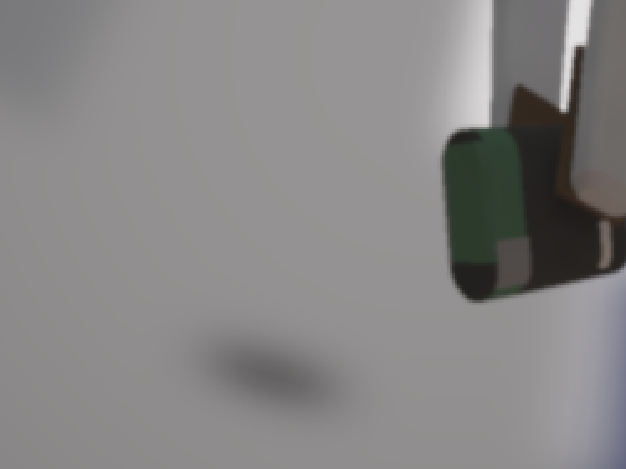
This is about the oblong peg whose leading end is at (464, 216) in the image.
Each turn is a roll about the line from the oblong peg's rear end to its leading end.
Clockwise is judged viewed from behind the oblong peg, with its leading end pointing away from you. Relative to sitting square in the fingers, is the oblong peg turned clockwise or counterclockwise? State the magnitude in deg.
Counterclockwise, 17 deg

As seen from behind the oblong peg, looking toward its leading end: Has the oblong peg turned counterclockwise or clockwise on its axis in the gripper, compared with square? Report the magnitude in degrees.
Counterclockwise, 17 deg

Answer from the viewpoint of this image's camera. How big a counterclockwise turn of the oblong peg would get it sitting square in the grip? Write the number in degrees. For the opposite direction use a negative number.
17

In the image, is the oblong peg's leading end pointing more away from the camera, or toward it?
Toward
